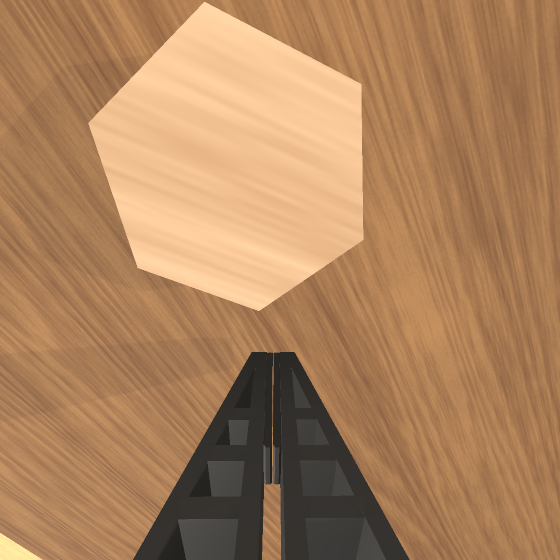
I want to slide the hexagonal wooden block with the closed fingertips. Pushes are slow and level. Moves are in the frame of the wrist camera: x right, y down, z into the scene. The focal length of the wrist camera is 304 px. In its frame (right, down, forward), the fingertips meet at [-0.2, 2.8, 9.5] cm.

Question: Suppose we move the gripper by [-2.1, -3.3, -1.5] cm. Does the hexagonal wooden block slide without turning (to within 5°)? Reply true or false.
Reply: false

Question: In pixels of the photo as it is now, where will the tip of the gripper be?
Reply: [192, 259]

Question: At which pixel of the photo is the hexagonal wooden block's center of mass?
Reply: [242, 180]
